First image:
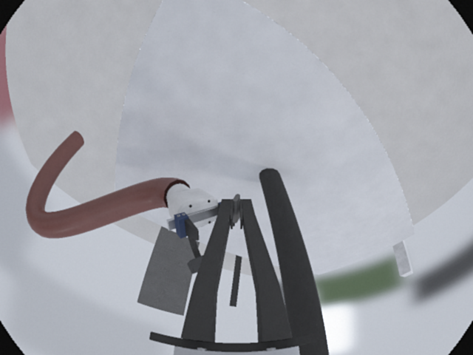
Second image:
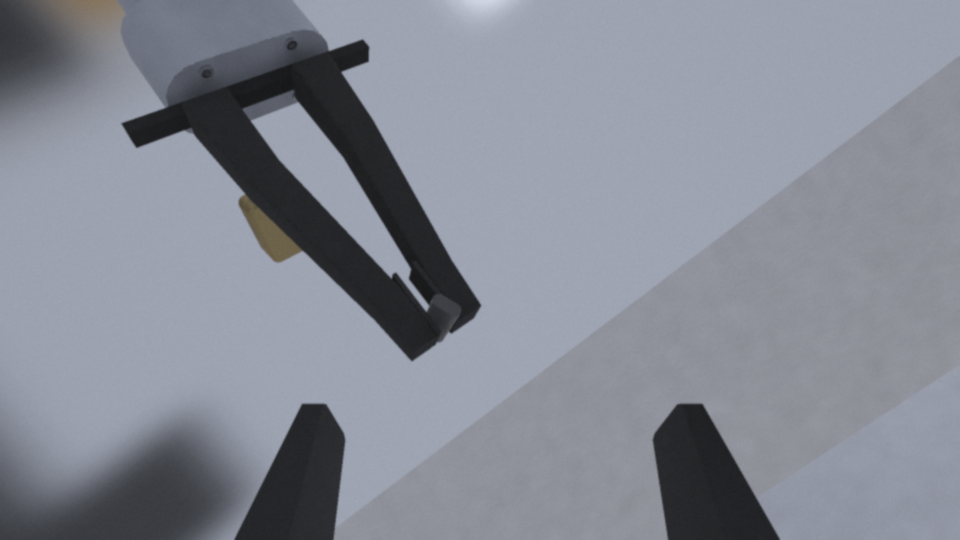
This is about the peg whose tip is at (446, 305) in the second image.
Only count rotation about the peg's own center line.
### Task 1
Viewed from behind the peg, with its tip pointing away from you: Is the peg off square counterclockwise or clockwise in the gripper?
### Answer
Clockwise
